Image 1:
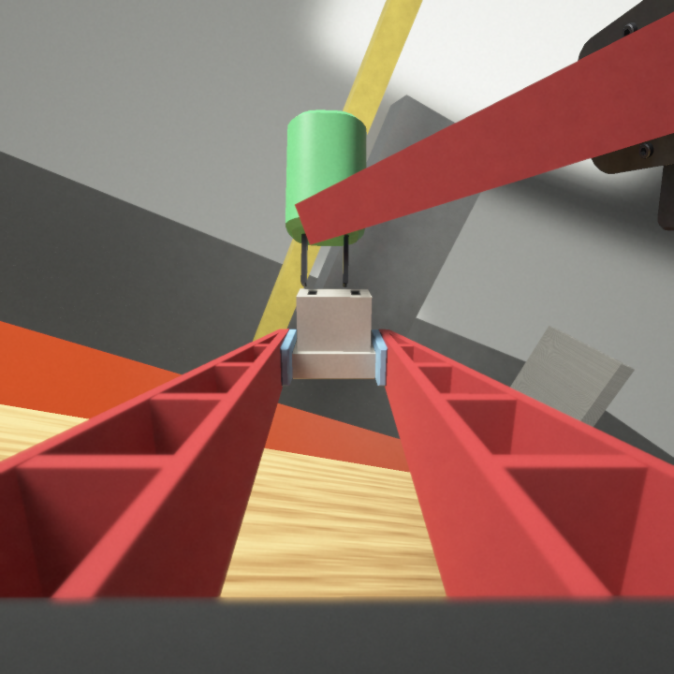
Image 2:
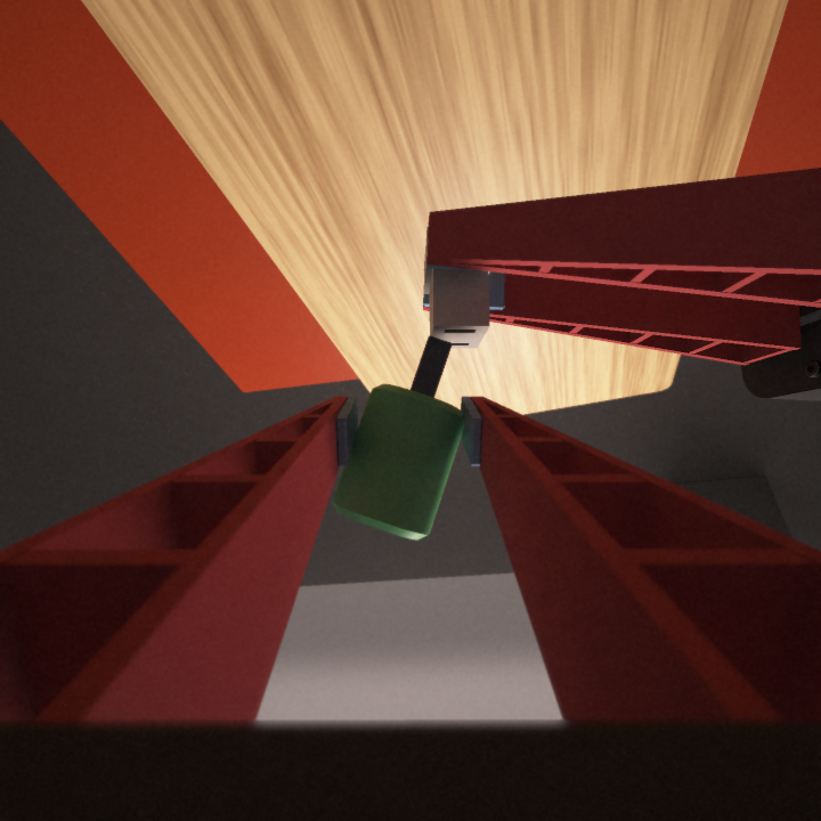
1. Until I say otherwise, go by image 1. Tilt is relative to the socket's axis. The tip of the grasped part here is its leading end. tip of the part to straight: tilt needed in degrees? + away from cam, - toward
+18.8°

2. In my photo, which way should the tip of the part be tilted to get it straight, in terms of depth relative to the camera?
Away from the camera

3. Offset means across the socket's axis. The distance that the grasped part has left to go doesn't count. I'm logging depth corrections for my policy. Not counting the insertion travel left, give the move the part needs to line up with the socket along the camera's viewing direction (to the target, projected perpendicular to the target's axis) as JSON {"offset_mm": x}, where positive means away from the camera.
{"offset_mm": -4.6}

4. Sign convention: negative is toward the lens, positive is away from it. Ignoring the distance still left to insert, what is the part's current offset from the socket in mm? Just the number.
4.6

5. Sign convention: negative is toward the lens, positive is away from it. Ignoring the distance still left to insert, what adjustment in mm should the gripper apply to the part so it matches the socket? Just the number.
-4.6

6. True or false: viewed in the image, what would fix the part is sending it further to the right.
True

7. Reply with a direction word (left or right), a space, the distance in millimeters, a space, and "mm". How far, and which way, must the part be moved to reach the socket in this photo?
right 2.8 mm
